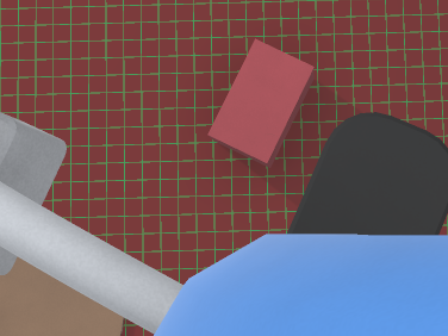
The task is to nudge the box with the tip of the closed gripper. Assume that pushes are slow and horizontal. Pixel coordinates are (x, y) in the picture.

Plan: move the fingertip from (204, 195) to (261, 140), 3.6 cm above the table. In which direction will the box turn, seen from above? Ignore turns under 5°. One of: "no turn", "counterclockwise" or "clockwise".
counterclockwise
